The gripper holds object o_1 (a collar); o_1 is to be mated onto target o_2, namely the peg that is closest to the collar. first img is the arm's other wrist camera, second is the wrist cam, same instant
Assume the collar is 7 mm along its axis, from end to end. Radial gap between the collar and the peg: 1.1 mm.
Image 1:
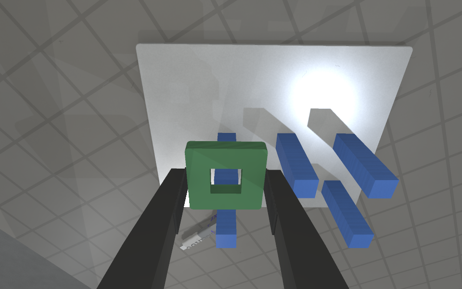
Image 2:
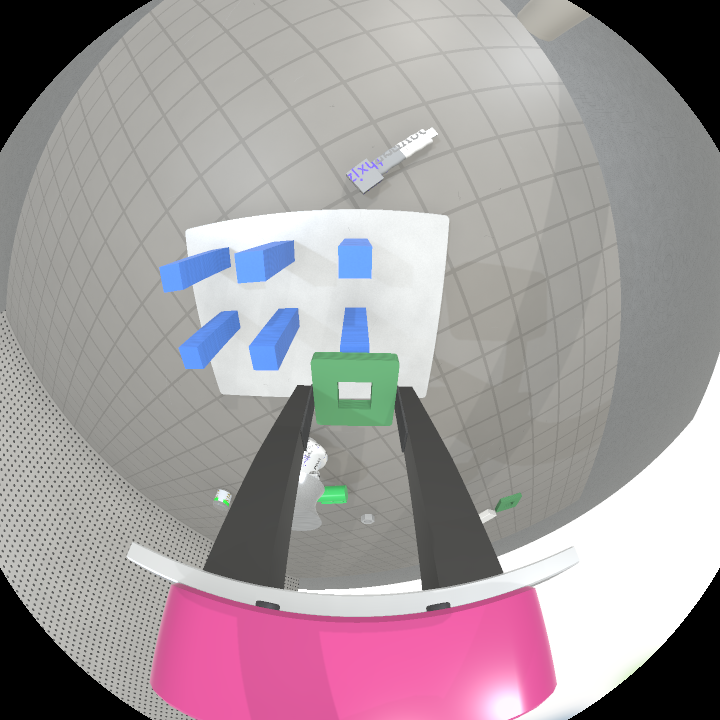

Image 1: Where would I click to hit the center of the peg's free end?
(226, 189)
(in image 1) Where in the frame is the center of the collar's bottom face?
(226, 172)
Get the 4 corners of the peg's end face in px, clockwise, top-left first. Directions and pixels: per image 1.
(213, 179), (238, 179), (237, 198), (214, 198)
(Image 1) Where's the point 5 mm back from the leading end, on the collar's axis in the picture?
(226, 179)
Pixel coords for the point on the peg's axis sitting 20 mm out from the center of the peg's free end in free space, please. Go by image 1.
(225, 217)
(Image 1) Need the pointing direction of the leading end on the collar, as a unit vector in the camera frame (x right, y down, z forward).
[-0.02, -0.51, 0.86]
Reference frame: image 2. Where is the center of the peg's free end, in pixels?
(354, 359)
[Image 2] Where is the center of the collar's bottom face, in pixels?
(354, 387)
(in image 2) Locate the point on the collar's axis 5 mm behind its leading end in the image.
(354, 393)
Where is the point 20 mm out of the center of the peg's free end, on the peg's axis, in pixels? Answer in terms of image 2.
(354, 385)
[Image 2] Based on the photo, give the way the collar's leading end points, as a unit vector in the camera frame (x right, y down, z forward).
[0.00, -0.50, 0.87]
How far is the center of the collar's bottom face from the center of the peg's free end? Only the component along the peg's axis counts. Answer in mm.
3.1 mm
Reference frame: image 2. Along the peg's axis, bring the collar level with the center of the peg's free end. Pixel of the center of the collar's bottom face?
(354, 383)
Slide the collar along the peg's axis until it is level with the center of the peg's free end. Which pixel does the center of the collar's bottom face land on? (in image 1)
(226, 169)
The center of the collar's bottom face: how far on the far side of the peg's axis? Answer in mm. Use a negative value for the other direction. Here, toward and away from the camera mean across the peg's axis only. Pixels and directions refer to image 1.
-13.2
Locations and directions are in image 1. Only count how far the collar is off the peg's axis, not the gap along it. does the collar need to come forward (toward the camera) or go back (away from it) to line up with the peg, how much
back, 13.2 mm
